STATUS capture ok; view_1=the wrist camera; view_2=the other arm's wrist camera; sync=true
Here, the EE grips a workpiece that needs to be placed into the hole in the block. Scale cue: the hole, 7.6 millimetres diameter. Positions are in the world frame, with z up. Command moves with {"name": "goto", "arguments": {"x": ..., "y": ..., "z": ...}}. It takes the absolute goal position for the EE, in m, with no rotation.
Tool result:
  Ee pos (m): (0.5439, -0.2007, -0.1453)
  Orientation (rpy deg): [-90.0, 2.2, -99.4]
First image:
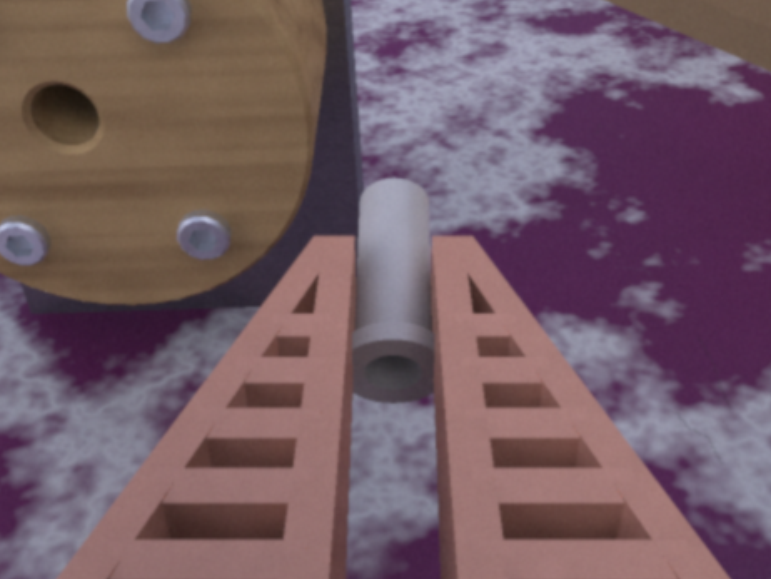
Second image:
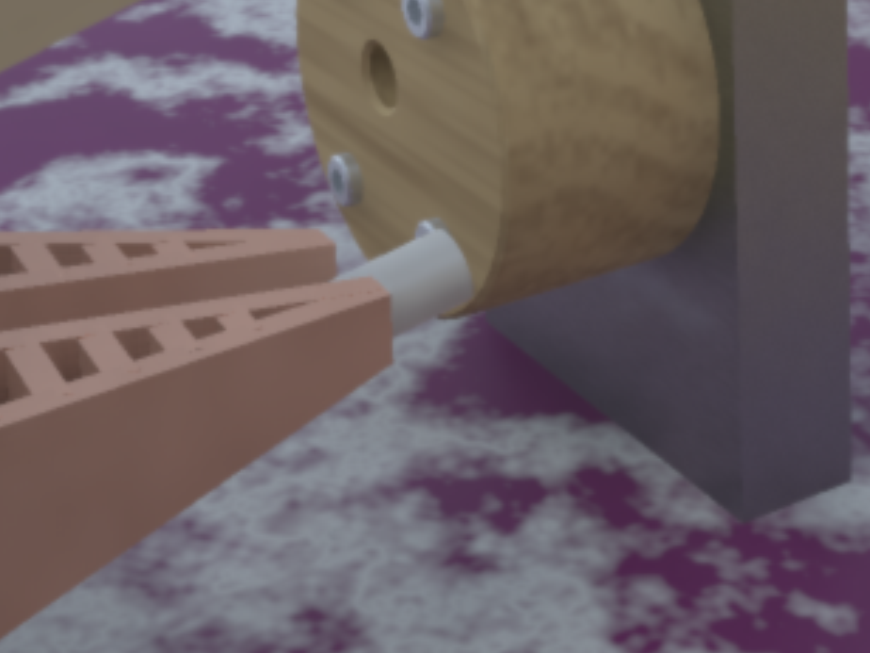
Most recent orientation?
[-90.0, 2.2, -99.4]
